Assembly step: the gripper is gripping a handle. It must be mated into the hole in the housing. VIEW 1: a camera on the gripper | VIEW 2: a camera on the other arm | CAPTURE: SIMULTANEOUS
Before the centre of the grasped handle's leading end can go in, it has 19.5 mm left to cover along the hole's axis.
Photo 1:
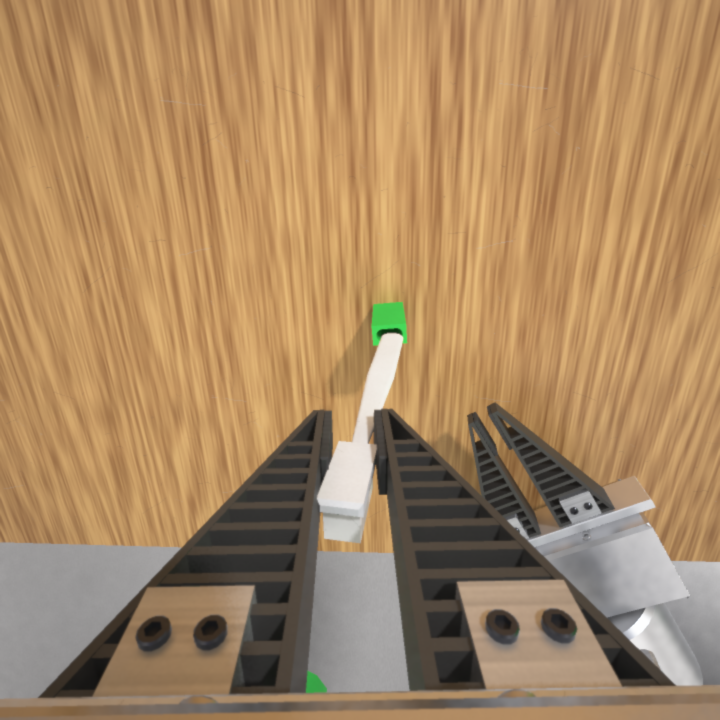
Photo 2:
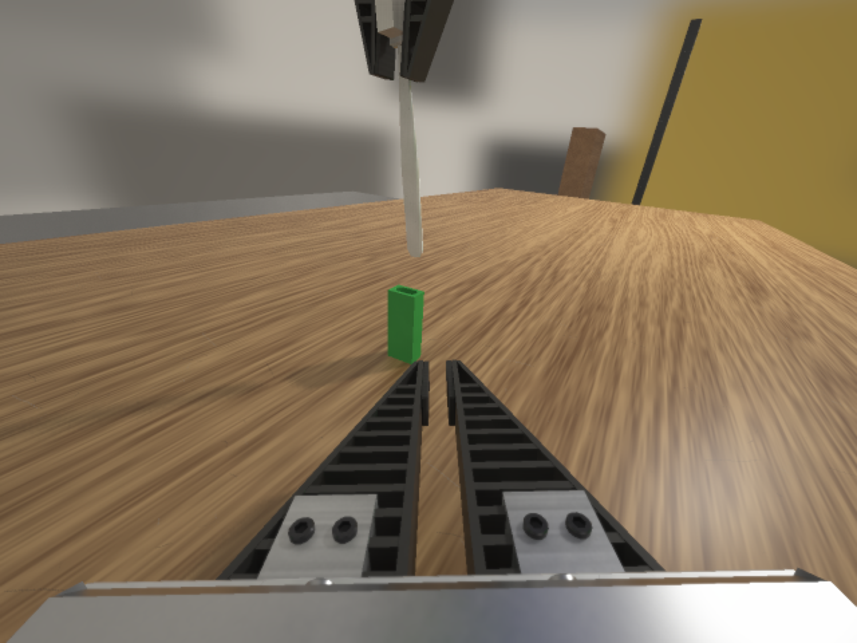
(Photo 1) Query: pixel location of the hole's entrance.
(389, 334)
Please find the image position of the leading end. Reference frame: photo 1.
(393, 335)
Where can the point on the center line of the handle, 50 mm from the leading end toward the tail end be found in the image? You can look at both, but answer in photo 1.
(379, 378)
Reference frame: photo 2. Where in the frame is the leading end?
(415, 256)
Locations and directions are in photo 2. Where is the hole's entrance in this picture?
(406, 290)
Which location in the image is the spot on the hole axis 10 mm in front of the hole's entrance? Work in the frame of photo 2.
(406, 274)
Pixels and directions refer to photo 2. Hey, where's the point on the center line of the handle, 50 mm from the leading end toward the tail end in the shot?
(409, 159)
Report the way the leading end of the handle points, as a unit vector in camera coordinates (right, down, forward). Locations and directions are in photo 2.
[0.04, 0.91, 0.41]
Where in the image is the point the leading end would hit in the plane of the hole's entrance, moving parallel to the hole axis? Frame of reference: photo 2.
(414, 288)
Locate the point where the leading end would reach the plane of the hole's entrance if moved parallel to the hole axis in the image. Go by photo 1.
(392, 323)
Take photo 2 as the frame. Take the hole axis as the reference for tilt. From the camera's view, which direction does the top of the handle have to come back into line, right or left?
Right
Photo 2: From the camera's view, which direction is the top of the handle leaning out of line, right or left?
Left
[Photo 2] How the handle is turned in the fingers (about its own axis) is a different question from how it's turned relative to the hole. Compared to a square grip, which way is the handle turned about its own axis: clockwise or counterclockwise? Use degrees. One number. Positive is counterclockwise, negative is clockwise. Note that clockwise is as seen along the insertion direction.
0.1
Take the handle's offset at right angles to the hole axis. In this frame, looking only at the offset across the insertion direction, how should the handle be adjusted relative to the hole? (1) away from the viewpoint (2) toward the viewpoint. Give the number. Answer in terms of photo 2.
2
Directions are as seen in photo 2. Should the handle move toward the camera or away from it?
toward
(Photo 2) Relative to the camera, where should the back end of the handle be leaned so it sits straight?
Toward the camera
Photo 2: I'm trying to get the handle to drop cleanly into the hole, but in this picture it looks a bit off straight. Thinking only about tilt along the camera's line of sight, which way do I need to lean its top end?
Toward the camera
